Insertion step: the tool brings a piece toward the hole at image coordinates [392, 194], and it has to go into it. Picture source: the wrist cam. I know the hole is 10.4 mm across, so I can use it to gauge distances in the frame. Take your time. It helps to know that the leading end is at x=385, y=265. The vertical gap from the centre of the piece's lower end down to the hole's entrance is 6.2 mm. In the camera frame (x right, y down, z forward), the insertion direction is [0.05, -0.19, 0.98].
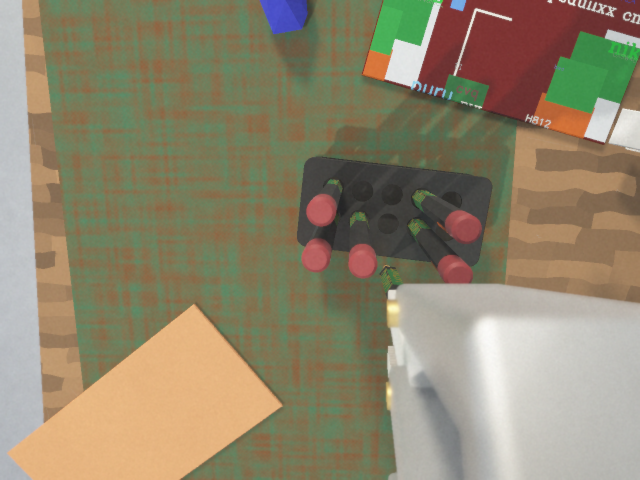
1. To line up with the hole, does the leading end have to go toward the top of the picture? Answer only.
Yes

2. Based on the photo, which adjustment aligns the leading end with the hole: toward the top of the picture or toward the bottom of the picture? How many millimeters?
Up, 33.8 mm

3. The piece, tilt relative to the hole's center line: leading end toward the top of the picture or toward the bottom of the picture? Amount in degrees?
Down, 3°

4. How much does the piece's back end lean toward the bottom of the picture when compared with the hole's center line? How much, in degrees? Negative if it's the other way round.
-3

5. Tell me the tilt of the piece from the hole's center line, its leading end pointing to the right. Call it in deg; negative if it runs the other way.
-1

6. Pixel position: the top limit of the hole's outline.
x=392, y=184

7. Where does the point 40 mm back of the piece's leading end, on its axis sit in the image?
x=393, y=286

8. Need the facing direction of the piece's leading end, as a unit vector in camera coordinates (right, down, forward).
[0.04, -0.14, 0.99]

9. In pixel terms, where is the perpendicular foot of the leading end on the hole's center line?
x=393, y=196
